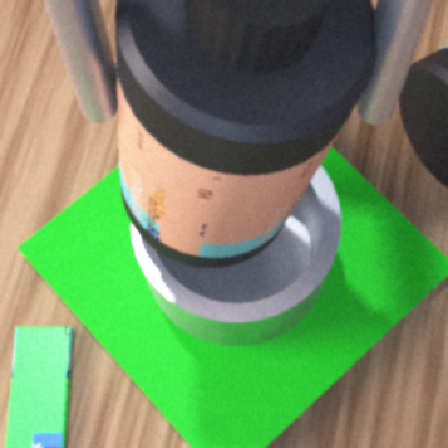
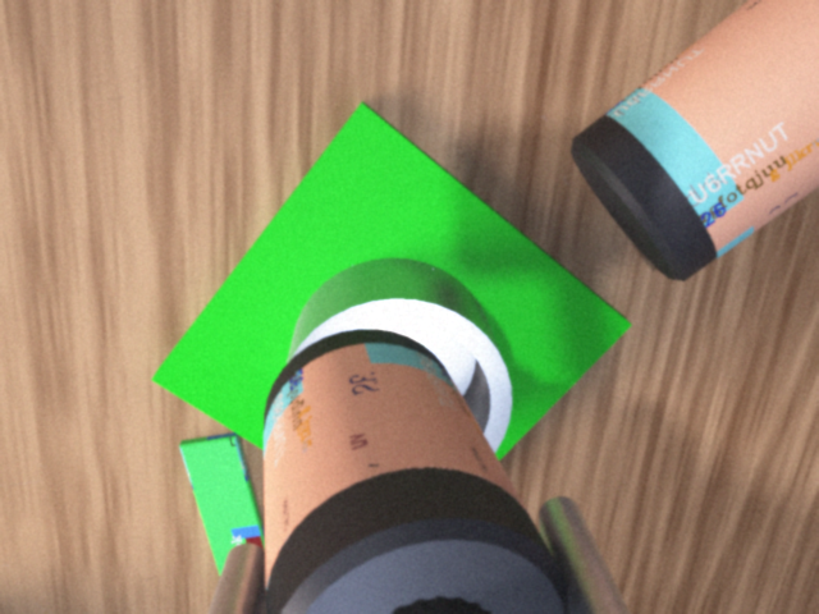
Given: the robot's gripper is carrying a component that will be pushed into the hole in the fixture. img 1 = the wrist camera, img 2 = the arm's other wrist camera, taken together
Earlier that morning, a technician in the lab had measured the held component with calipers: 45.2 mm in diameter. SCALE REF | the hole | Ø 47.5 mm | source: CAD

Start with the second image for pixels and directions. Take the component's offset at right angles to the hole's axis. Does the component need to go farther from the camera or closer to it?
Farther from the camera, by 4.1 mm.

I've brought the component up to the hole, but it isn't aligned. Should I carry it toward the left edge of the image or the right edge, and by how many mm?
The right edge, 8.5 mm

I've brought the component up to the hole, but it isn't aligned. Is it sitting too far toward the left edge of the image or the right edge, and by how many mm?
The left edge, 8.5 mm

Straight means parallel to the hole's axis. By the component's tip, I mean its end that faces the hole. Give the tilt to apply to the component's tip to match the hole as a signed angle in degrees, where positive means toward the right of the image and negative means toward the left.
+8°
